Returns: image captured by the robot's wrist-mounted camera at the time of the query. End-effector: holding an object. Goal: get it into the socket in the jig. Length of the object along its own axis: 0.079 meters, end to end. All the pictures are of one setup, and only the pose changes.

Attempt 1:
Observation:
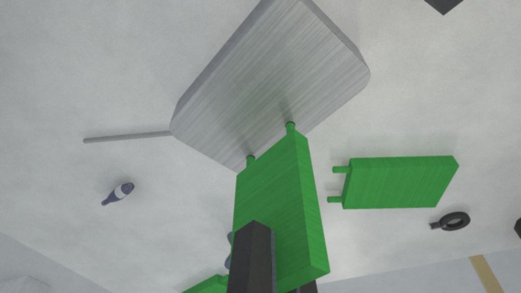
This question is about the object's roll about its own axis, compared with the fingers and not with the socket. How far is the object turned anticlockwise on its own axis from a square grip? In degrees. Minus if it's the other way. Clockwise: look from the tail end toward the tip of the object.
0
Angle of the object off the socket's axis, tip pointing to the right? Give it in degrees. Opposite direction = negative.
0
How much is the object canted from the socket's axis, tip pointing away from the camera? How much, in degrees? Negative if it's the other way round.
0
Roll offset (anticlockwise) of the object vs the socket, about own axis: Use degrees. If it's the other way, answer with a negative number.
0
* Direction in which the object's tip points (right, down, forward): [0.00, -0.68, 0.74]

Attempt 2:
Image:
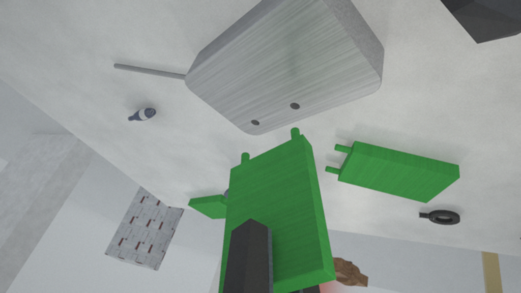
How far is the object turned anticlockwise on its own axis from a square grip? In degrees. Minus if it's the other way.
-15
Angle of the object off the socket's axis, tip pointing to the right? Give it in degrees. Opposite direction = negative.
-13
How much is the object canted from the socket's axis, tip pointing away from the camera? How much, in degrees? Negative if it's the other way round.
18
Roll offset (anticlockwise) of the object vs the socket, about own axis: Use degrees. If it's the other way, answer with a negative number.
-10
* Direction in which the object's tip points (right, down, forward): [0.00, -0.68, 0.74]

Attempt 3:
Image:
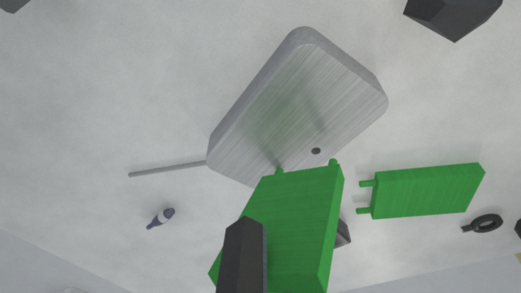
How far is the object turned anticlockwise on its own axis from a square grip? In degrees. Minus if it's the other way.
-24
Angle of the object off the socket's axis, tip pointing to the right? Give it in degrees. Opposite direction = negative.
16
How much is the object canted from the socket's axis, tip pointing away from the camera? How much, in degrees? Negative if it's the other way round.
16
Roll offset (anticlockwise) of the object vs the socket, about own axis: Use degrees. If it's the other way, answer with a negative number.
-30
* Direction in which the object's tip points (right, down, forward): [0.32, -0.47, 0.82]

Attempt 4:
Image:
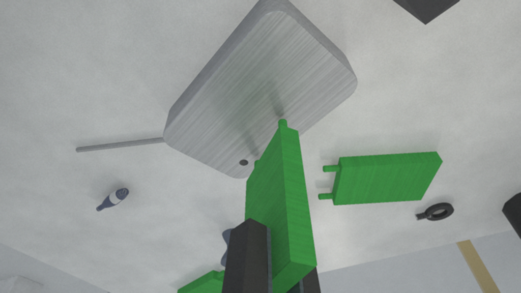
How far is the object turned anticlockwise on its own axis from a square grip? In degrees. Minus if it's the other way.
18
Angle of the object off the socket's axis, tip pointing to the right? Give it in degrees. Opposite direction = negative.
3
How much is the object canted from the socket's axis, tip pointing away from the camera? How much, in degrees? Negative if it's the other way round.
2
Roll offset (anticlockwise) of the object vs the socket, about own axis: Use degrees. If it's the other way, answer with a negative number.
18
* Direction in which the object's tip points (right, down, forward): [0.00, -0.68, 0.74]

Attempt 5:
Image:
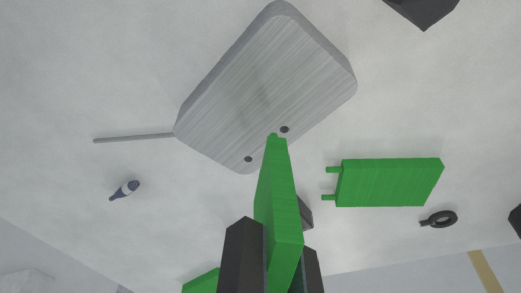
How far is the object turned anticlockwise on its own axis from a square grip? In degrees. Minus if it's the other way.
31
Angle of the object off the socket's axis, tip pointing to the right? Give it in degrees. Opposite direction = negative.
-2
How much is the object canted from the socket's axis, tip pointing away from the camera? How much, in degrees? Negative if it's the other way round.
12
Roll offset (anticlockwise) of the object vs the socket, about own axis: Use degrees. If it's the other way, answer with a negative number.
31
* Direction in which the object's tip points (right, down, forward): [-0.02, -0.52, 0.86]

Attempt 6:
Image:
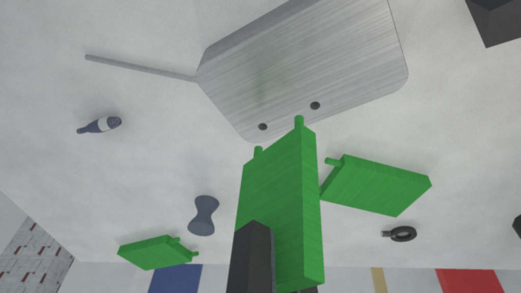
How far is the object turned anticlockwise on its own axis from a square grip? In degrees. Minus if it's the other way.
1
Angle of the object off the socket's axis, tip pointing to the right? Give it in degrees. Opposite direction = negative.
1
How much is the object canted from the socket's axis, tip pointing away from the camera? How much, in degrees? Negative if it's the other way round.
-5
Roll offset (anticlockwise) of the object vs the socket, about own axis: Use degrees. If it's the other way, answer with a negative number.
20
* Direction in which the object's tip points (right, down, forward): [0.07, -0.75, 0.65]

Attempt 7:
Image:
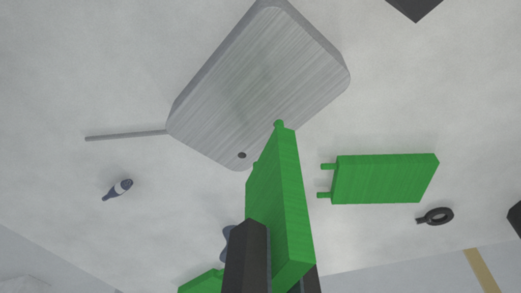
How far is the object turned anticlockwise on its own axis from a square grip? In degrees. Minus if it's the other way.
20
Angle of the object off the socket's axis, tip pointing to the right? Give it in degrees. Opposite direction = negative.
-1
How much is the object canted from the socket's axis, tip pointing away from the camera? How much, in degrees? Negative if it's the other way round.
1
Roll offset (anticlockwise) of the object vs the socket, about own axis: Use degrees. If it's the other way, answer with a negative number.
20
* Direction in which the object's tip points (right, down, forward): [-0.02, -0.66, 0.75]

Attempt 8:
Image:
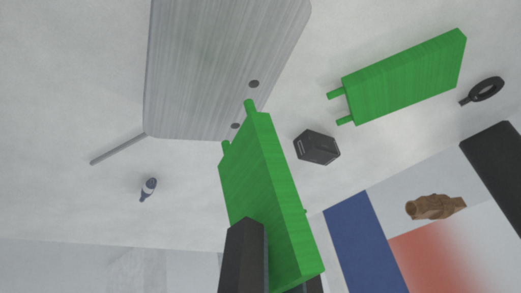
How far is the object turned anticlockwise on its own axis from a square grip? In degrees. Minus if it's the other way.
18
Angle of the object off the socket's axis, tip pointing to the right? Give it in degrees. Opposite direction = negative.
-3
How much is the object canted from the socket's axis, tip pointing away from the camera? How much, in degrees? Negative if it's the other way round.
-2
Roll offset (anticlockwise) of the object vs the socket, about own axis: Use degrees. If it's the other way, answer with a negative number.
-5
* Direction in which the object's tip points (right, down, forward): [-0.26, -0.82, 0.52]
